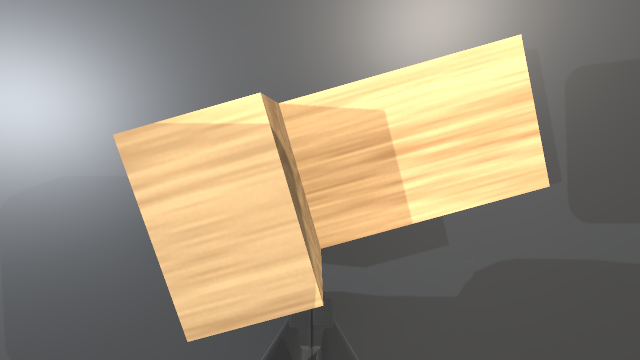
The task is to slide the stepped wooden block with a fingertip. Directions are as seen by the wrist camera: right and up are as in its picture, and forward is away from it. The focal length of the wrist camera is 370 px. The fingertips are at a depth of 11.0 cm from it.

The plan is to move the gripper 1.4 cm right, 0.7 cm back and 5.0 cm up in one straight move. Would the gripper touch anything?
Yes

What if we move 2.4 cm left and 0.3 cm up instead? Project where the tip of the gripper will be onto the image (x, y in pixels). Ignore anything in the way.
[229, 312]

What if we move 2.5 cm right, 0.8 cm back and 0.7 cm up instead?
[400, 309]
